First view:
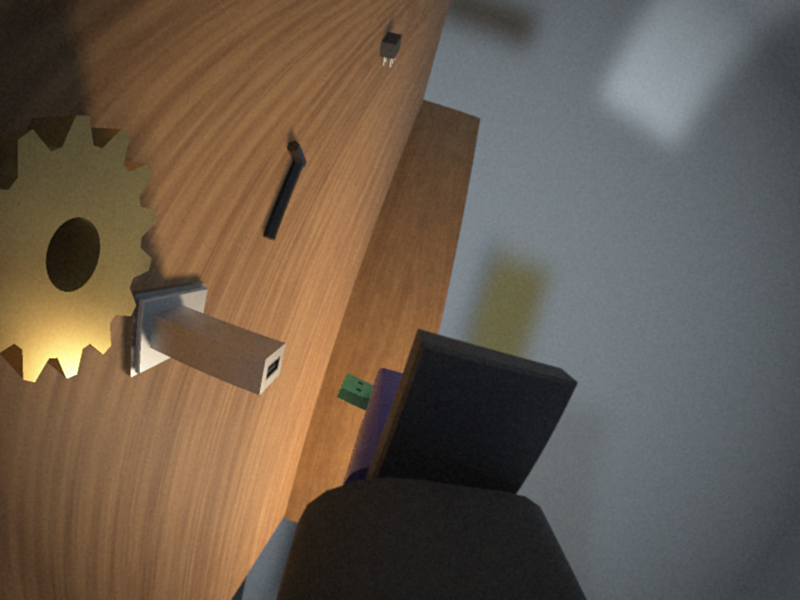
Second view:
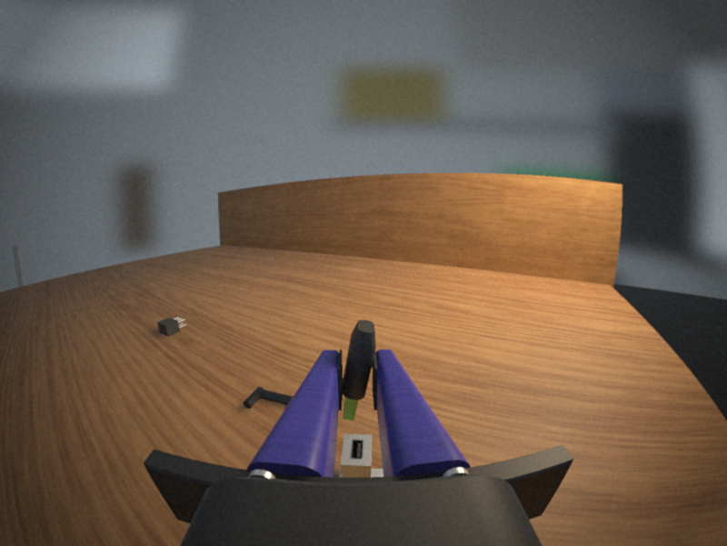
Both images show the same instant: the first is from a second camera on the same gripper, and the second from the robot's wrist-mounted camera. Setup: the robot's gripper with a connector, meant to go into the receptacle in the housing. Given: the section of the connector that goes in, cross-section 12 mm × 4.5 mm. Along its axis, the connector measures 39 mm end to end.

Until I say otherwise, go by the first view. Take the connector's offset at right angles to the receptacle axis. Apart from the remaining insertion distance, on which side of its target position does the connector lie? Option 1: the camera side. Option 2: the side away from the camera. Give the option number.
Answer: 1
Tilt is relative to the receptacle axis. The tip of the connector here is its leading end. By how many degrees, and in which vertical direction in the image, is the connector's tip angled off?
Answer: 9.3° up
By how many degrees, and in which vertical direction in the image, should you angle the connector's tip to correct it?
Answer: 9.3° down
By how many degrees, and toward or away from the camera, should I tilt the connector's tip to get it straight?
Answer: 4.8 degrees, away from the camera.
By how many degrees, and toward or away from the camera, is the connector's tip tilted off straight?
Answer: 4.8 degrees, toward the camera.
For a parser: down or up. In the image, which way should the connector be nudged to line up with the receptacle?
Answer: down
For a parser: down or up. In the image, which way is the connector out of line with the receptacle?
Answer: up
